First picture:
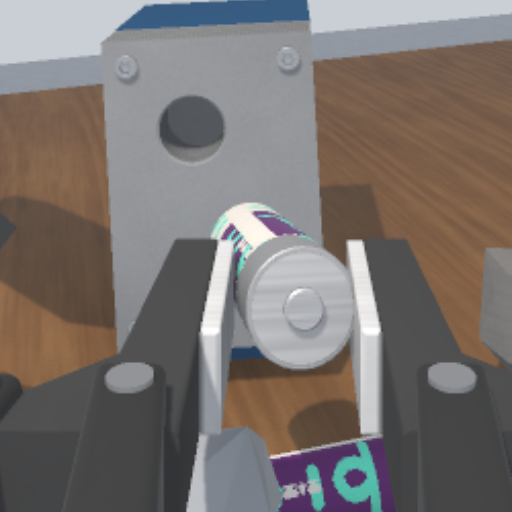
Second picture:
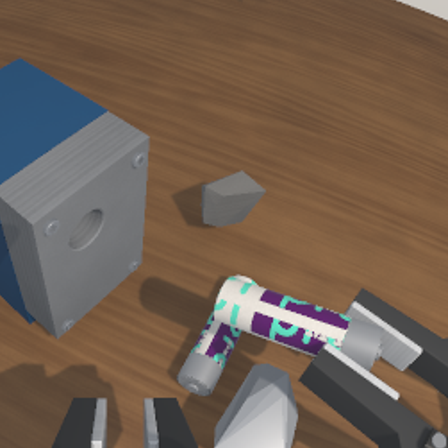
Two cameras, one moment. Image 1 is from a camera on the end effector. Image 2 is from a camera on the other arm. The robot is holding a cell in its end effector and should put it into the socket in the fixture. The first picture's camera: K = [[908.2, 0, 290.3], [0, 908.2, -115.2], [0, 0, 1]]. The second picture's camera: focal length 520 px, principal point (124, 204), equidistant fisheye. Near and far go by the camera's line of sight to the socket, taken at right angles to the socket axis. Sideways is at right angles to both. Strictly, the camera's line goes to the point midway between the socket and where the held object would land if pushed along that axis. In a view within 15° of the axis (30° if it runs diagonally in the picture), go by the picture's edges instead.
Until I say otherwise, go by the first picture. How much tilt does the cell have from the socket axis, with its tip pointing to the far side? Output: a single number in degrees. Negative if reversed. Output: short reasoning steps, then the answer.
Tip at (249, 244)
50 mm back along its center line: (303, 307)
If it were straight, that would be at (231, 407)
The difference has a component of 105.0 px to the near side
At about 8.13 px/mm, that's 105.0 / 8.13 = 12.9 mm
Its rear end leans asin(12.9 / 50) = 15° that way, so its tip points to the far side
So: 15
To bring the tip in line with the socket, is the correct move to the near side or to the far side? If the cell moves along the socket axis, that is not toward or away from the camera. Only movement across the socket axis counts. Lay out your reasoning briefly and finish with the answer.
The first picture: tip at (249, 244), socket at (191, 130)
The second picture: tip at (222, 298), socket at (87, 230)
Let g be the gap along the axis, d the offset away from the first picture's camera, and s the offset to the right in the first picture
s ≈ 16.6 mm
In the first picture it looks 14.3 mm out along the axis: 0.28 g + 0.95 d - 0.13 s = 14.3
In the second picture it looks 45.8 mm out along the axis: 0.89 g + 0.33 d + 0.32 s = 45.8
Solving: g = 43.9 mm, d = 4.4 mm
So: near side
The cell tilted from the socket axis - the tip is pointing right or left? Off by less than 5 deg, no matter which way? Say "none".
left
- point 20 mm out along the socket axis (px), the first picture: (181, 156)
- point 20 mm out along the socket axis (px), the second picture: (135, 267)
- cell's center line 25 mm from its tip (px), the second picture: (298, 325)
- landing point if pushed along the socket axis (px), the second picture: (119, 221)
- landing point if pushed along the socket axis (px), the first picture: (258, 167)
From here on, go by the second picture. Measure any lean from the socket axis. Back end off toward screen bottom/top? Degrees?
Toward screen top, 15°
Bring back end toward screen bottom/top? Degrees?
Toward screen bottom, 15°
